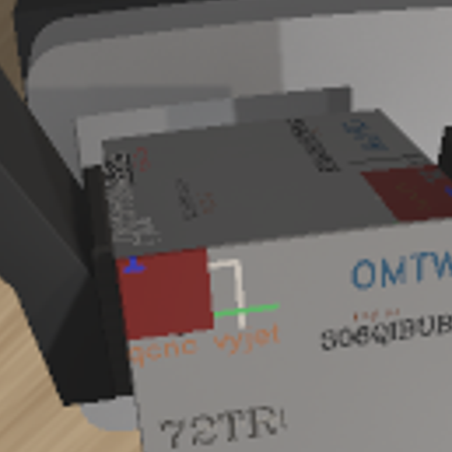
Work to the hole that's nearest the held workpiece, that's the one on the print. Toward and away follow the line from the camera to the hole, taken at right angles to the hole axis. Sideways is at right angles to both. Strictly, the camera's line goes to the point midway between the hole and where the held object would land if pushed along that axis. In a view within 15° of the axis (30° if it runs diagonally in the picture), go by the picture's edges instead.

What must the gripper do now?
Shift the held workpiece 2.6 mm to the left. Then push it straight in.
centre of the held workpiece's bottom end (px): x=251, y=249
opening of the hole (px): x=224, y=228
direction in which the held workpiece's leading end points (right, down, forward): [-0.14, -0.51, 0.85]
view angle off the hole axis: 24°
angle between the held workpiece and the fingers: 65°
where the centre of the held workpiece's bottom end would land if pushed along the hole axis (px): x=239, y=221
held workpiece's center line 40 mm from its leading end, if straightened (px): x=311, y=391
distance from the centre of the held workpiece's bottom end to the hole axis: 2.6 mm
